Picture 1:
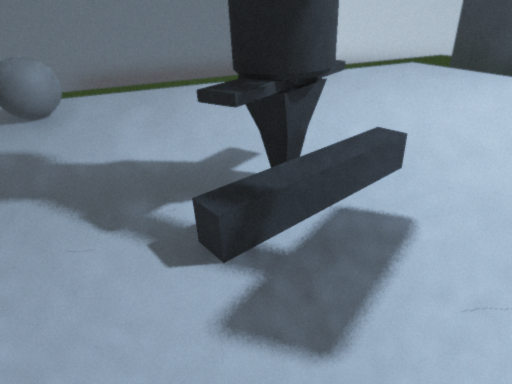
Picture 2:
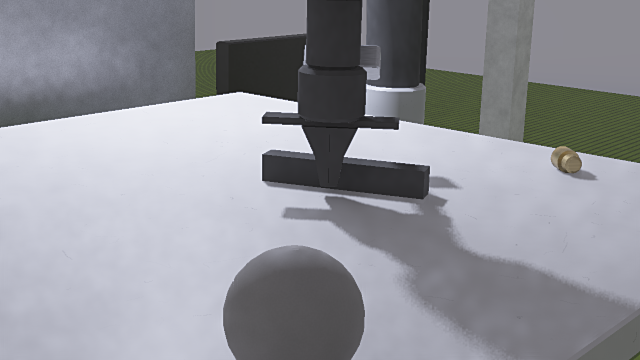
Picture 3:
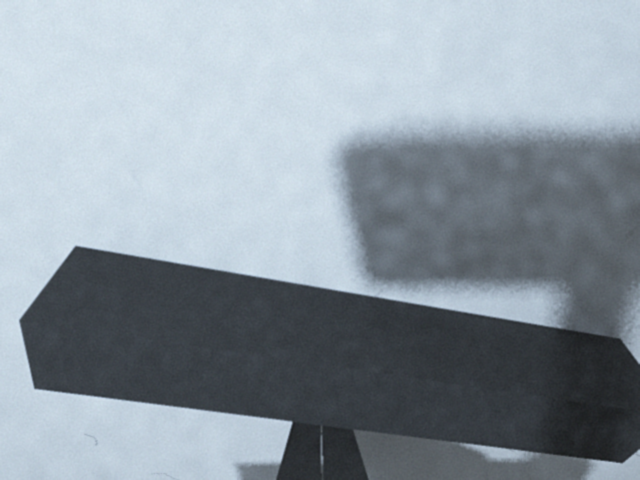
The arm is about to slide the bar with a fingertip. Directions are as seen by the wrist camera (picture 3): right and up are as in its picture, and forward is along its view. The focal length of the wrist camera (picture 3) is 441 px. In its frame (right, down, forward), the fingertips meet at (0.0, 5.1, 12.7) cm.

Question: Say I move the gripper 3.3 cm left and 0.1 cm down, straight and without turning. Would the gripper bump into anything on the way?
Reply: No.

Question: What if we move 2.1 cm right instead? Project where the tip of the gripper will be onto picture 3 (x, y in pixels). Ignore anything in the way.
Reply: (392, 416)

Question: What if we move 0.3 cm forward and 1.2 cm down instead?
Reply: (321, 452)

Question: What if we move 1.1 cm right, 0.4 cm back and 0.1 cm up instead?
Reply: (361, 416)
